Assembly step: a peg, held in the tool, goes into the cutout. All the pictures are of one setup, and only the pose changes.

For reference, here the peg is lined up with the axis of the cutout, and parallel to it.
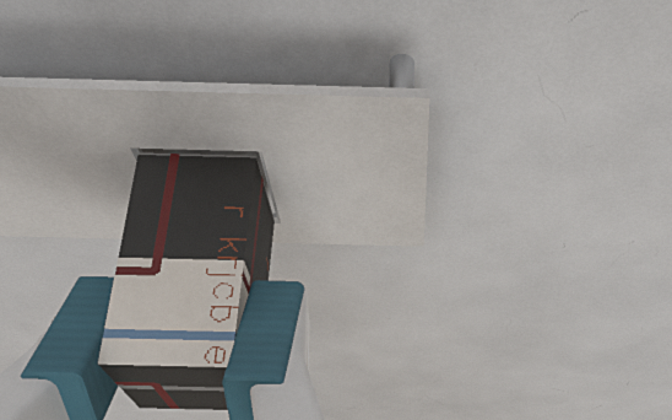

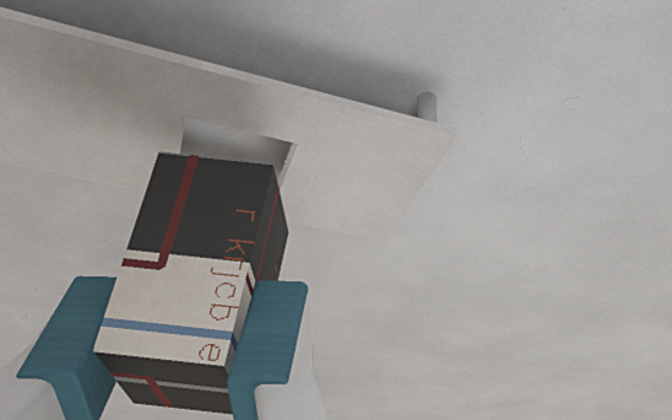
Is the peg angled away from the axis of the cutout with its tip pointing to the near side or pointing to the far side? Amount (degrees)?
3 degrees to the far side

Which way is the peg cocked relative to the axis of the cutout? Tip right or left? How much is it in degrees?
7 degrees right
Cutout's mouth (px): [232, 162]
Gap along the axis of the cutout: 18.6 mm

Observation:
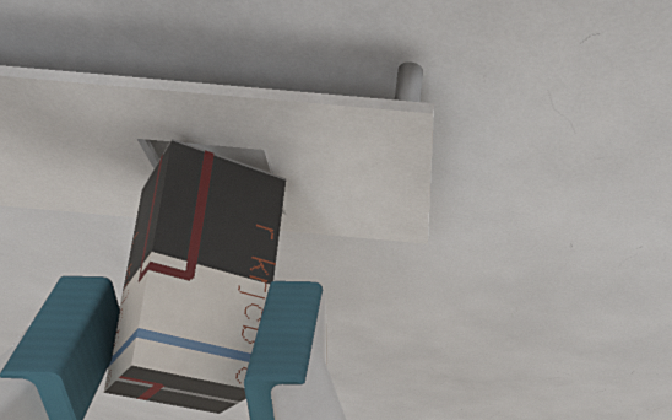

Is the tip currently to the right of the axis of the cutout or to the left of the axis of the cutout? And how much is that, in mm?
0.7 mm left

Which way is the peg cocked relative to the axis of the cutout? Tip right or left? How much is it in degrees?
2 degrees left
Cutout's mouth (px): [216, 179]
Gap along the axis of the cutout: 2.7 mm
